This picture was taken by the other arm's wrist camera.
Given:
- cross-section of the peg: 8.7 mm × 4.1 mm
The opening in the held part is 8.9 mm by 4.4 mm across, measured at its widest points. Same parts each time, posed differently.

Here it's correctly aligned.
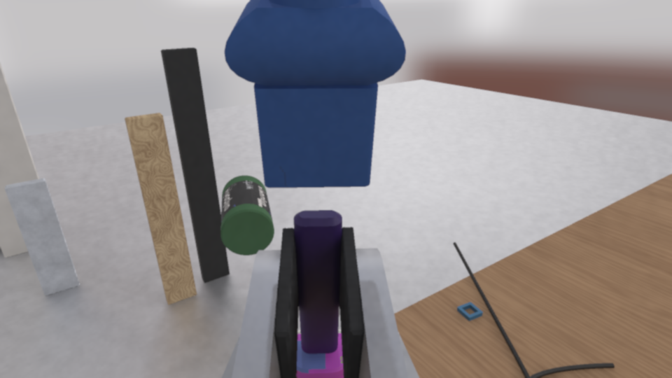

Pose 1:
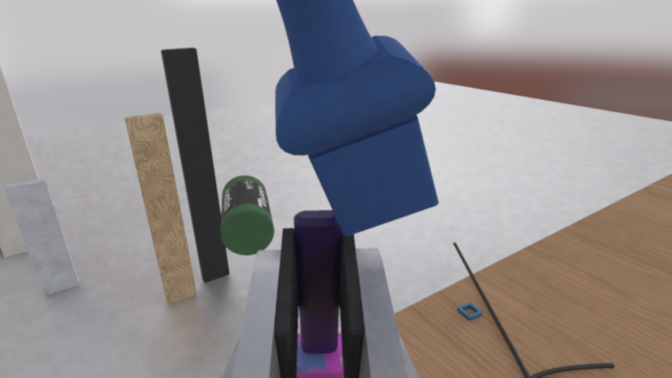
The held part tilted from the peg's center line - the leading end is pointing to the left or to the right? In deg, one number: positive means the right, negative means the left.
20
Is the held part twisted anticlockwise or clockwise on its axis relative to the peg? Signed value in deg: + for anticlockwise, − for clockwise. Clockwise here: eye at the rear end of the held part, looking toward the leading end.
5
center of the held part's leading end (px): [383, 201]
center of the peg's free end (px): [317, 214]

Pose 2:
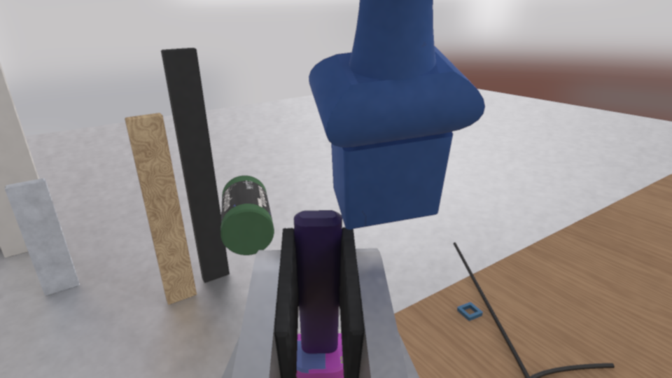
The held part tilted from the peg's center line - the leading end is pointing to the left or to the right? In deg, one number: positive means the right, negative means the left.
3
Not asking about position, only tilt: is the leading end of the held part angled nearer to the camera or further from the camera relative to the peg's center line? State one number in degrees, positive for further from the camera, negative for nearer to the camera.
5
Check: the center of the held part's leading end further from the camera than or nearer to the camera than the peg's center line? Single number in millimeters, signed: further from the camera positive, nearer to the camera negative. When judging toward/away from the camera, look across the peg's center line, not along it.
1.8
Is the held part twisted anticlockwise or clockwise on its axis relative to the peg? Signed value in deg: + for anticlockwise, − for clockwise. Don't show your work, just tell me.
9
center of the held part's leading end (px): [383, 200]
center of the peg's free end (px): [317, 214]

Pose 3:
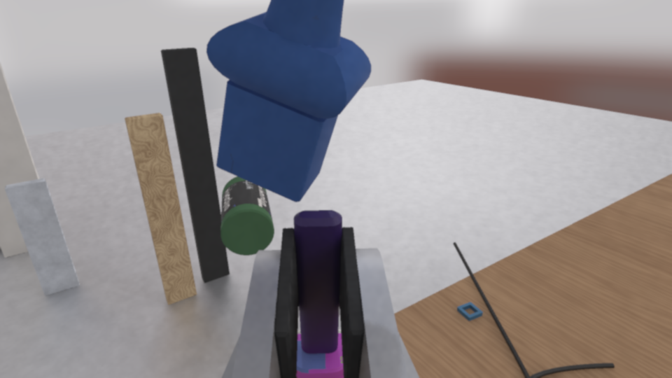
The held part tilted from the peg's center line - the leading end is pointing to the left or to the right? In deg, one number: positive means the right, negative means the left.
-15
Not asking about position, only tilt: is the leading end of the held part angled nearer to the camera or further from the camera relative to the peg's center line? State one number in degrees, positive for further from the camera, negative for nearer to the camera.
2
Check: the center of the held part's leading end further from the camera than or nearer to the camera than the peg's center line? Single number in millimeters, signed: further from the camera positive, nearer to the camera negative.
7.1
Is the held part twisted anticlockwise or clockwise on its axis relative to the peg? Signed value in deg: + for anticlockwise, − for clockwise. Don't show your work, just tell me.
-21
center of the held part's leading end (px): [270, 169]
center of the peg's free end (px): [317, 214]

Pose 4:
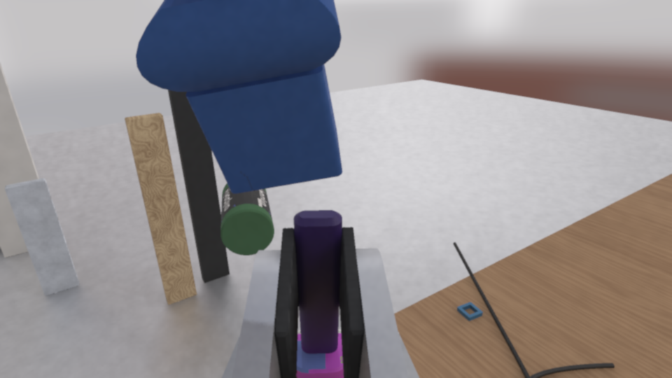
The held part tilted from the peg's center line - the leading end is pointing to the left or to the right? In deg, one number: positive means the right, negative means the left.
10
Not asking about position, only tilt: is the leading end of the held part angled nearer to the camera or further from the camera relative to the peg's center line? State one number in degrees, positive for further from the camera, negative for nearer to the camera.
6
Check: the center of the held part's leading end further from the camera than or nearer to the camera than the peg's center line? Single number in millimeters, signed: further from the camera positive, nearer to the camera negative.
-3.1
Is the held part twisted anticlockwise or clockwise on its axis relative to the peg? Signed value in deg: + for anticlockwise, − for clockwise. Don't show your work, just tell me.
2
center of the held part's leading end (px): [287, 160]
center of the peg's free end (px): [317, 214]

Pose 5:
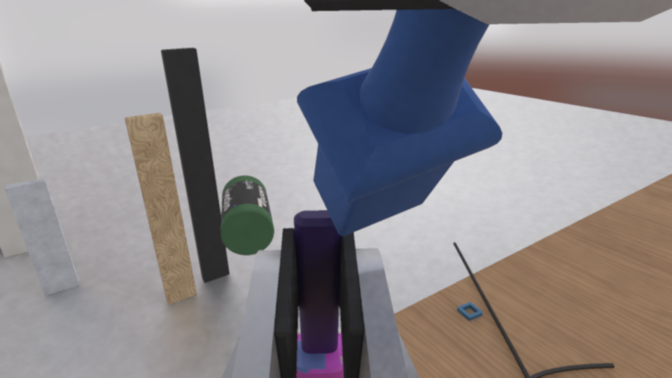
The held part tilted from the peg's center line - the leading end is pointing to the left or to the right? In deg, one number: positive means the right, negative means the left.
-6
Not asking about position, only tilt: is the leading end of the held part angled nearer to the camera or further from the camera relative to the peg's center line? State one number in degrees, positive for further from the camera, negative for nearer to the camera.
27
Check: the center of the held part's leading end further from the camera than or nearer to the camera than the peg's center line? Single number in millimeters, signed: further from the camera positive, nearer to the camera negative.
0.4
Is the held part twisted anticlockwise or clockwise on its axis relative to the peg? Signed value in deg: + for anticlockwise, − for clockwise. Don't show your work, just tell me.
24
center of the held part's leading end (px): [368, 191]
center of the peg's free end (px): [317, 214]

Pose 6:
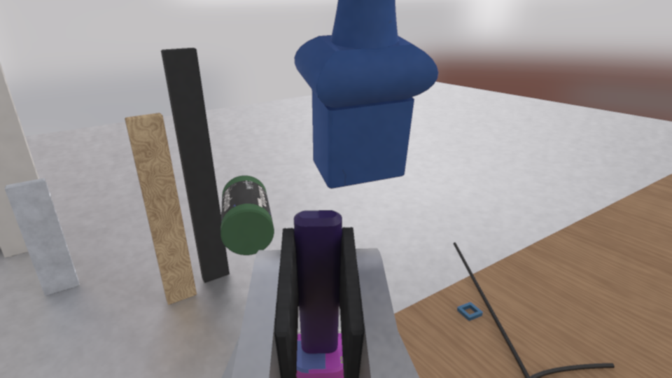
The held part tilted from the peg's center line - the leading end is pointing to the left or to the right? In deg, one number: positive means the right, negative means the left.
0
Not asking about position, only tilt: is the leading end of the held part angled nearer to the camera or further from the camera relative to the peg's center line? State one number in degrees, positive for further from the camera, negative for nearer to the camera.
-2
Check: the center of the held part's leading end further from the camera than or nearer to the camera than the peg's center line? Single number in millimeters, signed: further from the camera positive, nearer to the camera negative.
13.9
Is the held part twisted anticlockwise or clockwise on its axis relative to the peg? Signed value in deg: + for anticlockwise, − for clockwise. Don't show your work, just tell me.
16
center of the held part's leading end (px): [357, 168]
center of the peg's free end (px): [317, 214]

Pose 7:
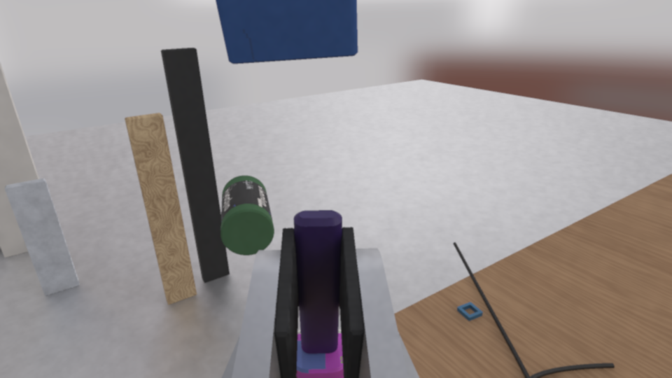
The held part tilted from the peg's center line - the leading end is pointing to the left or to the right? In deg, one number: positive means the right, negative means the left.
4
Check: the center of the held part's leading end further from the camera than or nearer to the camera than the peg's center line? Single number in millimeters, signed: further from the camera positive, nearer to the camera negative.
0.4
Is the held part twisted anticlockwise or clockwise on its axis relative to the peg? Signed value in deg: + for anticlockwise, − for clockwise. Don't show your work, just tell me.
-1
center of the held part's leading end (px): [295, 45]
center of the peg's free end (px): [317, 214]
